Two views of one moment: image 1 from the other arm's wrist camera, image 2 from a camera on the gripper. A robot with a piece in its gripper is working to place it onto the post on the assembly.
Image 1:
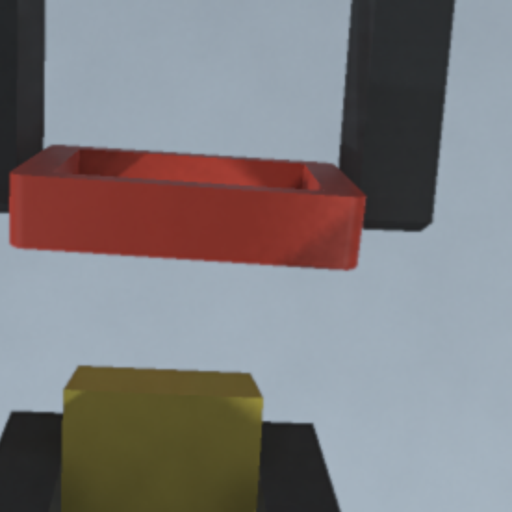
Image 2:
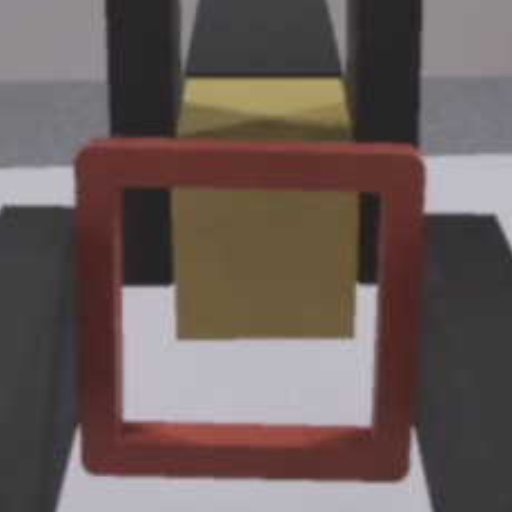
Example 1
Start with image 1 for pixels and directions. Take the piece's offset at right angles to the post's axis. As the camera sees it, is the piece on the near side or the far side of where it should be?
the near side

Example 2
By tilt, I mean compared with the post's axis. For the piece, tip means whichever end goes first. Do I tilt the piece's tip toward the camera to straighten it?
Yes.

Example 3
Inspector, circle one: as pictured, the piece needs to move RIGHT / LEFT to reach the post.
Left
